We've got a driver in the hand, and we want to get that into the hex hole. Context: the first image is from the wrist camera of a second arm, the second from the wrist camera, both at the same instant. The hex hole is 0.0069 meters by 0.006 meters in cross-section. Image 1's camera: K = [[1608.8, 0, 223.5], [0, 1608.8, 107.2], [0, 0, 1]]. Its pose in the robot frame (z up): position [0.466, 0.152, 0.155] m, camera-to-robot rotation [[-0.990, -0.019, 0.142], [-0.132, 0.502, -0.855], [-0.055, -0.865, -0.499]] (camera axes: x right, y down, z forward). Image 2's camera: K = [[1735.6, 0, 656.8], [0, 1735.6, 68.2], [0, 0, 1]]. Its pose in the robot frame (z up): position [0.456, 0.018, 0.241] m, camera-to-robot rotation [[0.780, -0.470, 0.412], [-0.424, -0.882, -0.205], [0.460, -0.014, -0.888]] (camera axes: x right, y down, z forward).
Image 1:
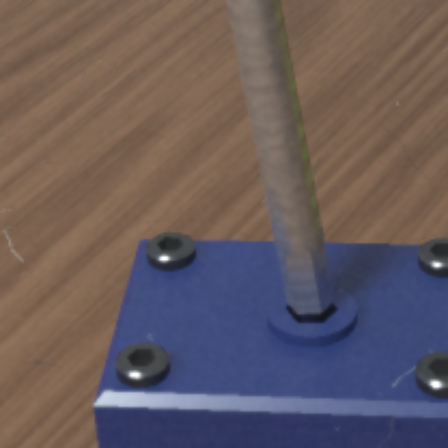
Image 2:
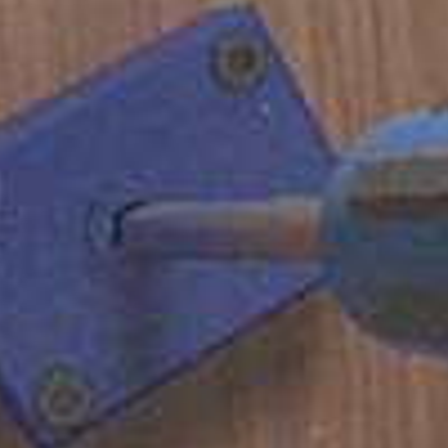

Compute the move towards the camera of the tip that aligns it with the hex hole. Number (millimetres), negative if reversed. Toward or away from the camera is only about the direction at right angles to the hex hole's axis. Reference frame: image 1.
1
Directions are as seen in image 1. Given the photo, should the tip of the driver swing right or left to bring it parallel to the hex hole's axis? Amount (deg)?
7° left
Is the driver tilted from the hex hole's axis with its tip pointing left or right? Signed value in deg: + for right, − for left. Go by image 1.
7
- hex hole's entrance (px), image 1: (311,308)
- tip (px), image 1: (311,302)
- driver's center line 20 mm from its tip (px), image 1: (286,174)
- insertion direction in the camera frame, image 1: [0.05, 0.86, 0.50]
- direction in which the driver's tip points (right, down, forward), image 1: [0.18, 0.86, 0.48]
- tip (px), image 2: (142,232)
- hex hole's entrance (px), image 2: (139,228)
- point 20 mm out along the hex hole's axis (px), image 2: (174,240)
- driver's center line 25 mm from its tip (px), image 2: (214,232)
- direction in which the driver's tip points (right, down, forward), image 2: [-0.56, 0.08, 0.83]
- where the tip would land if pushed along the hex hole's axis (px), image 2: (141,231)
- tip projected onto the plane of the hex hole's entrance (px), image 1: (311,306)
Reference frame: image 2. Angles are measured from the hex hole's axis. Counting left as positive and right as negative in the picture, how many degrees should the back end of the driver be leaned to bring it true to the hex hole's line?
6°
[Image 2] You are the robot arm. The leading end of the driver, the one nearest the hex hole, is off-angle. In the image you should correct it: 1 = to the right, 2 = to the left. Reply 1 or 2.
1
